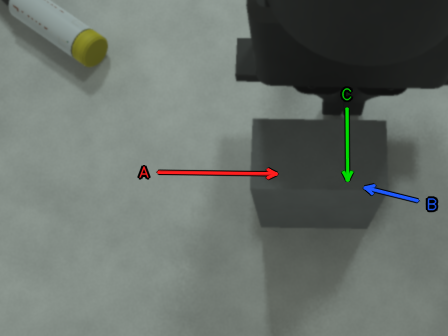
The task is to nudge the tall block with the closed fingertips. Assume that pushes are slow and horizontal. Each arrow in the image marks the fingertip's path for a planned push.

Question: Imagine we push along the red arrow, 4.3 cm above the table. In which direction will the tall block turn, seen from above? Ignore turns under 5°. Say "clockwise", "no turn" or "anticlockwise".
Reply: no turn
